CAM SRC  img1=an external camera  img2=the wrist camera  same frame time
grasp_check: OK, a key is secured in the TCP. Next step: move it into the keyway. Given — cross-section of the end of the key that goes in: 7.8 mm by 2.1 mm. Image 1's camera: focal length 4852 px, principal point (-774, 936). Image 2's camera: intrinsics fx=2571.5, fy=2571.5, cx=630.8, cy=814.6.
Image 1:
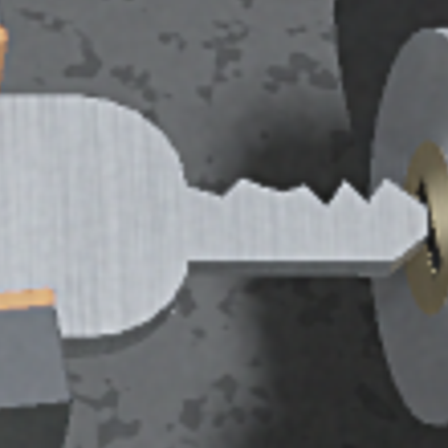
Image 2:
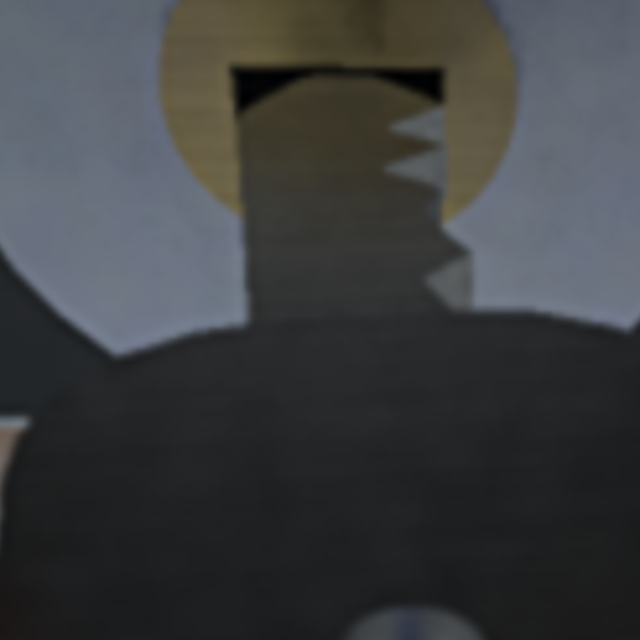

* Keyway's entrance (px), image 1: (429, 227)
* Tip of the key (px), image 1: (425, 227)
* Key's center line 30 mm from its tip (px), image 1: (46, 225)
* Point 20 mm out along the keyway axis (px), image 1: (182, 240)
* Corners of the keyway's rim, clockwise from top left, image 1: (423, 176), (443, 262), (435, 279), (415, 193)
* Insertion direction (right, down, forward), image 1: [1.00, -0.06, 0.07]
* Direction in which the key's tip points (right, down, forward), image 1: [1.00, 0.01, -0.04]
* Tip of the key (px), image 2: (338, 101)
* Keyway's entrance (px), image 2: (338, 94)
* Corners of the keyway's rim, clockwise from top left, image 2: (229, 64), (443, 66), (445, 124), (235, 122)
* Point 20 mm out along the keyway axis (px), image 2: (304, 401)
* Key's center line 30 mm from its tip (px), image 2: (394, 545)
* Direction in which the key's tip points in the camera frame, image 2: [-0.14, -0.65, 0.75]
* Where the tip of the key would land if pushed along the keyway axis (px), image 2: (338, 96)
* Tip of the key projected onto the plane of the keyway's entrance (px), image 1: (429, 227)

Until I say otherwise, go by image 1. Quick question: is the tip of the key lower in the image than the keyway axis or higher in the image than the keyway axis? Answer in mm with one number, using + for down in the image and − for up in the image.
0.0

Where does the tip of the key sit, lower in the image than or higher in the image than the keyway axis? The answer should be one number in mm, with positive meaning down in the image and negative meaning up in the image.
0.0

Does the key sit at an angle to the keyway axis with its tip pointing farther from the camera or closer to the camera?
Closer

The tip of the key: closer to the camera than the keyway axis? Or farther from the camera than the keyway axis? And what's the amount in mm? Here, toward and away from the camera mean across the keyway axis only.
Closer, 0.1 mm

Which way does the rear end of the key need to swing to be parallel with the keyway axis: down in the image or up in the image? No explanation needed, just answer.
Down

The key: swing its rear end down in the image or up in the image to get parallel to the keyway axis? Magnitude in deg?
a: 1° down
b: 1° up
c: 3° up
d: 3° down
d

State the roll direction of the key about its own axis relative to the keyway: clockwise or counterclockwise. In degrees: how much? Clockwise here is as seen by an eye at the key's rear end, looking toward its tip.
0°

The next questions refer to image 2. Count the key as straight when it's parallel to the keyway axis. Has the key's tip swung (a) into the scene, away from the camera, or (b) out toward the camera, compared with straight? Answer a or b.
a
